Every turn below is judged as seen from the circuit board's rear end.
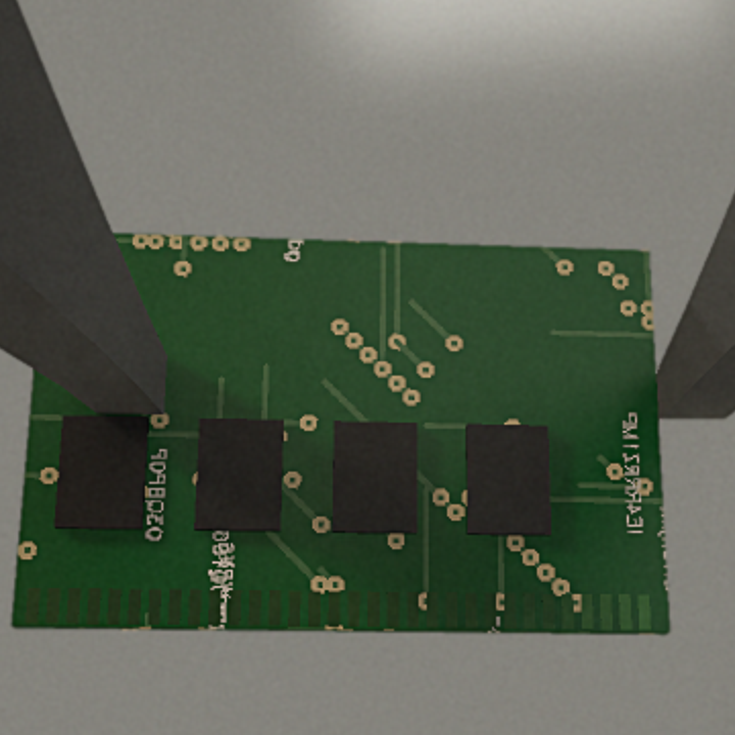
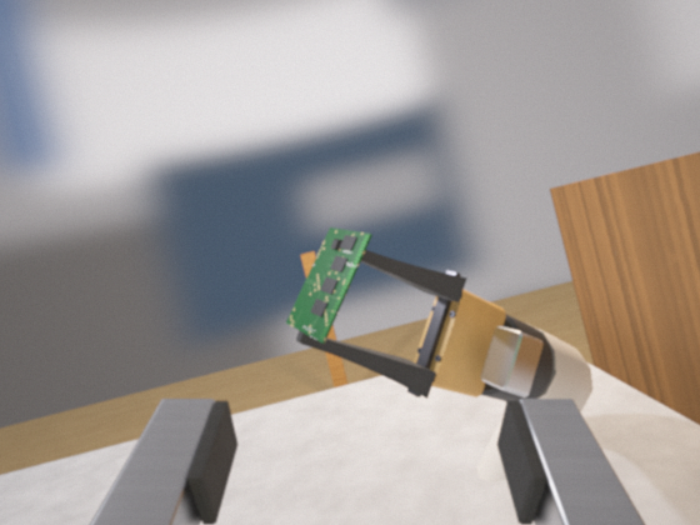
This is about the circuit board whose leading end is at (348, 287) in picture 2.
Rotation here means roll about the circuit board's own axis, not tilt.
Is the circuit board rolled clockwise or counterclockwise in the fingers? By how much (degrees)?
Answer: counterclockwise, 5 deg
